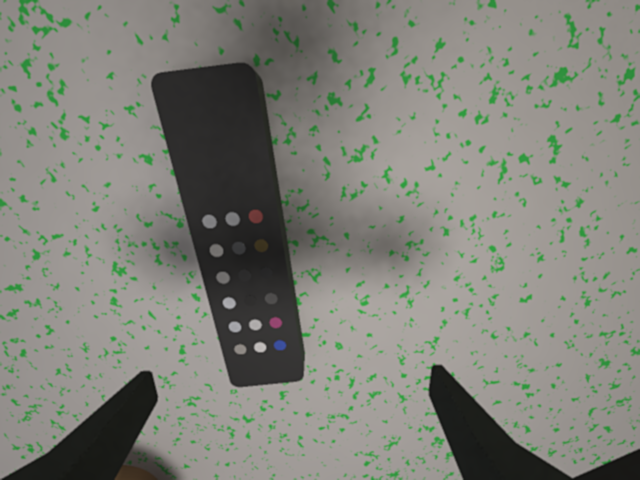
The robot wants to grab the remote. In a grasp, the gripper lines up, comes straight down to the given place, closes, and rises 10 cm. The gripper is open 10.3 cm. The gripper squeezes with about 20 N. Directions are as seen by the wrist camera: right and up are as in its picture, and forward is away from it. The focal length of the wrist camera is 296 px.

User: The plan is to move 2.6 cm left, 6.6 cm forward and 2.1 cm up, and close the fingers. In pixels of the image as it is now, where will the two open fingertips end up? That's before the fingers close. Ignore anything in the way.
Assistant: (174, 294) and (346, 291)

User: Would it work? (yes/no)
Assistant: yes
